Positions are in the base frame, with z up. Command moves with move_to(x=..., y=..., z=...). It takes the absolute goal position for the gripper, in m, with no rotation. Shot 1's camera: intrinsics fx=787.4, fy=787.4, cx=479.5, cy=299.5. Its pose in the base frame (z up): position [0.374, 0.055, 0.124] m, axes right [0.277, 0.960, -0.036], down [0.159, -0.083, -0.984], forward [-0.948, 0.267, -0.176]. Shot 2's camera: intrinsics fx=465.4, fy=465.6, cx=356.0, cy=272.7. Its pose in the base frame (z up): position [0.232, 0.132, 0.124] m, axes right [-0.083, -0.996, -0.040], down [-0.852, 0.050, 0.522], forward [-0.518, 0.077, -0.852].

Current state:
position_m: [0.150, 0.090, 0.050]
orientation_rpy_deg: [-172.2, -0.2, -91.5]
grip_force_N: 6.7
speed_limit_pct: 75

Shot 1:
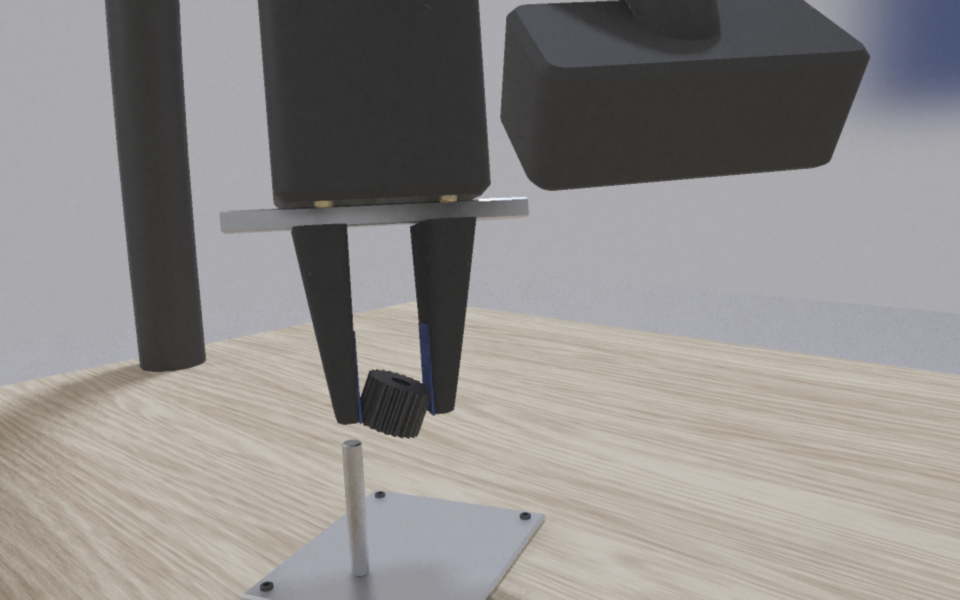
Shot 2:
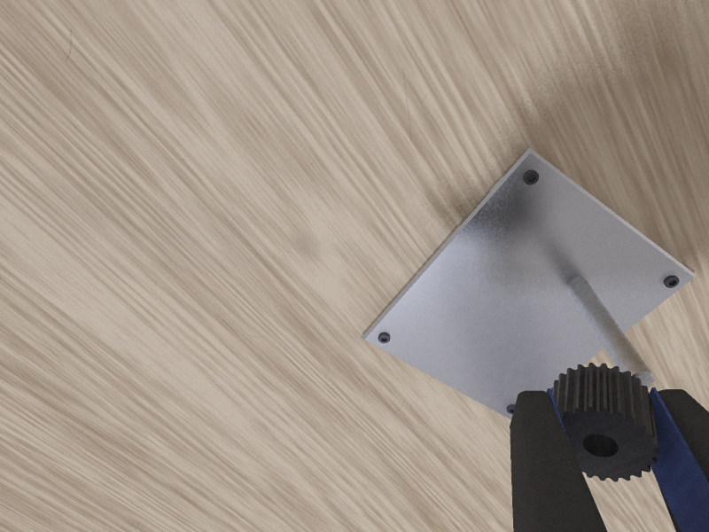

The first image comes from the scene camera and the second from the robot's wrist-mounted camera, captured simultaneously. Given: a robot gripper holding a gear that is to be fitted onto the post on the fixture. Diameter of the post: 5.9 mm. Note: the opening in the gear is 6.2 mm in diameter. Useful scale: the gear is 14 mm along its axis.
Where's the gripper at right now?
[0.150, 0.090, 0.050]
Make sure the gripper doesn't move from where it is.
move_to(x=0.150, y=0.090, z=0.050)
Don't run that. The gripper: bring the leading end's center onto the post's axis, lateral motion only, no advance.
move_to(x=0.151, y=0.079, z=0.050)
